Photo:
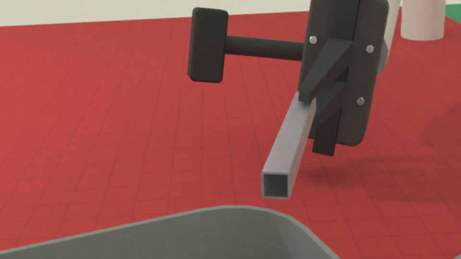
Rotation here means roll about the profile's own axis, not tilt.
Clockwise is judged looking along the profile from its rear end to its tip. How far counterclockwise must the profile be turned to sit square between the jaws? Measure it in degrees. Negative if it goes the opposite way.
8
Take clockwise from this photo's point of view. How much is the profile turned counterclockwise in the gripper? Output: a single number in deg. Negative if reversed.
8
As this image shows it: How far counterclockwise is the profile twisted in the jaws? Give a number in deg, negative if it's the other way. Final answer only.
8
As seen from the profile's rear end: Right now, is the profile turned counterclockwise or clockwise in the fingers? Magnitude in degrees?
Clockwise, 8°
